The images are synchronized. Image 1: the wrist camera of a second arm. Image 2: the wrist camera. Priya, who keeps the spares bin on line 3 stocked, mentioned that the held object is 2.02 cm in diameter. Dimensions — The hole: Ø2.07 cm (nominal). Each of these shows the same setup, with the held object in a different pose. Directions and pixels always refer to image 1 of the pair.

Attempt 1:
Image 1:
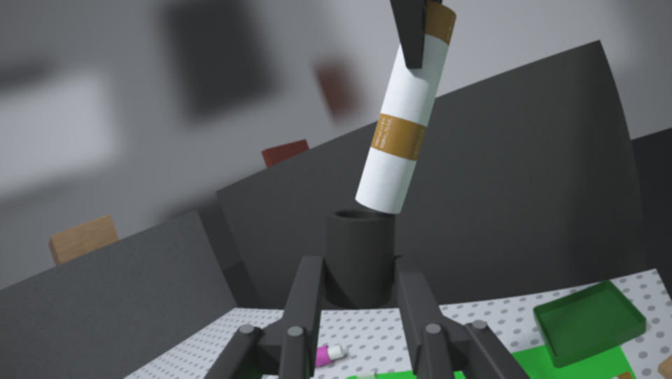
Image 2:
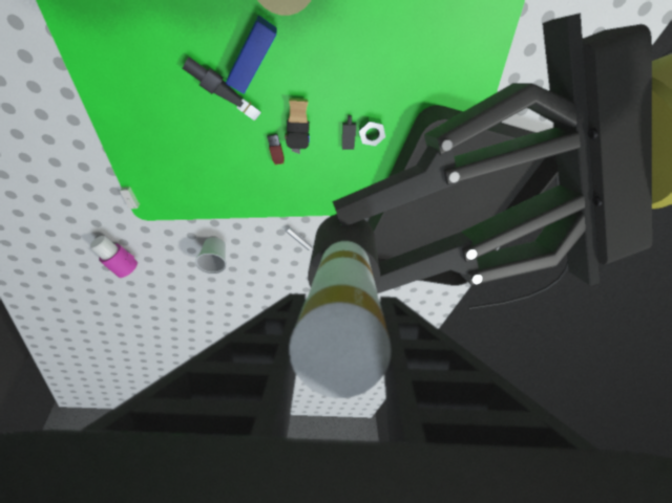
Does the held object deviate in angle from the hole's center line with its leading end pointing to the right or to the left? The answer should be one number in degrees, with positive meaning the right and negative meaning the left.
-16
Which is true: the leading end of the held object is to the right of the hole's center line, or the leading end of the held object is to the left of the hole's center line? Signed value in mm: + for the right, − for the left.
8.0
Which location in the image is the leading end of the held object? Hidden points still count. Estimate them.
[378, 204]
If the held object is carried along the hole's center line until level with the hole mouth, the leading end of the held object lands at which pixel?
[377, 214]
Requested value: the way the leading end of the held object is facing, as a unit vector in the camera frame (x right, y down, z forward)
[-0.27, 0.94, 0.21]

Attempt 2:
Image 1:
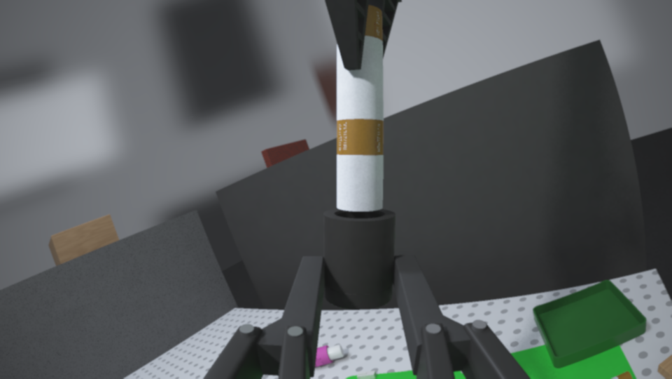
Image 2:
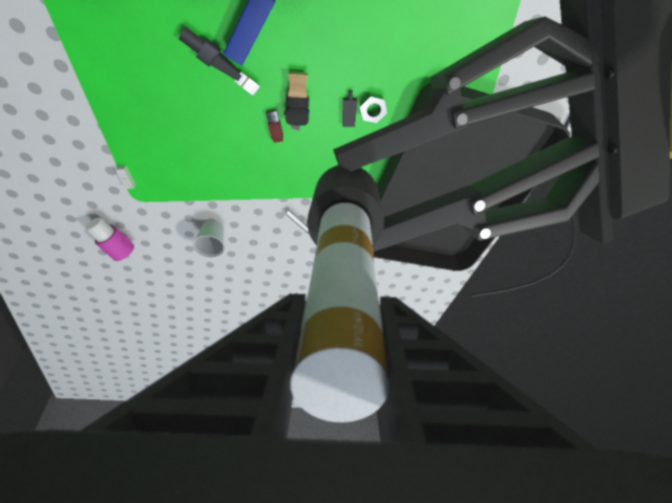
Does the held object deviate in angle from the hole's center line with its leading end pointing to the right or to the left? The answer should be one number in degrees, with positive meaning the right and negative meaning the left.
0
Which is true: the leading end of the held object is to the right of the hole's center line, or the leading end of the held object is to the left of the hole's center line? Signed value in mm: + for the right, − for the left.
0.0
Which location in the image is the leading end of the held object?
[359, 207]
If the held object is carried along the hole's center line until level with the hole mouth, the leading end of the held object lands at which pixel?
[359, 213]
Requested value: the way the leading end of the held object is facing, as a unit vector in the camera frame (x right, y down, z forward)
[0.00, 0.99, 0.12]

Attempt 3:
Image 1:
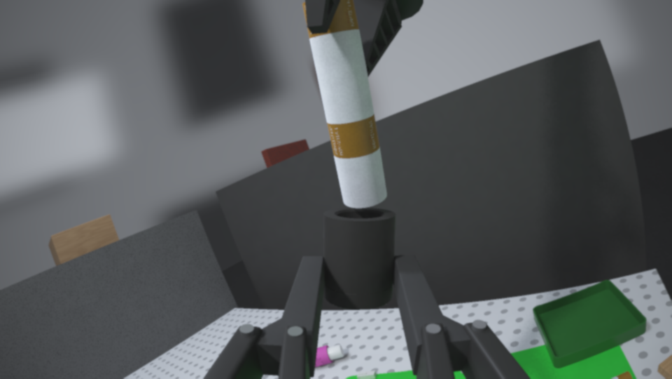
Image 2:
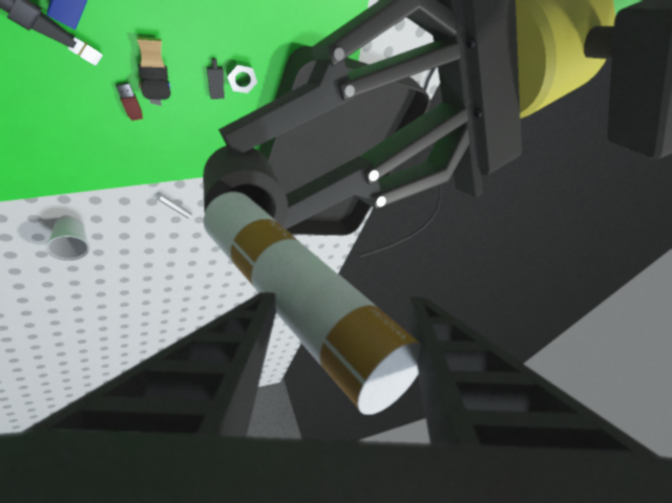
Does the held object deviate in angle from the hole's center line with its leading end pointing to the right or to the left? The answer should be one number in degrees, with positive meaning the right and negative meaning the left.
10
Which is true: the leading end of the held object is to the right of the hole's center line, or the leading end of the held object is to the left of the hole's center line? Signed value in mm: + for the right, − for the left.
2.4
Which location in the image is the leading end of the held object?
[365, 197]
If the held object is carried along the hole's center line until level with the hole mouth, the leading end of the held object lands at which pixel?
[364, 210]
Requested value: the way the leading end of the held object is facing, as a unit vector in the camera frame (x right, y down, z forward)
[0.19, 0.90, 0.40]
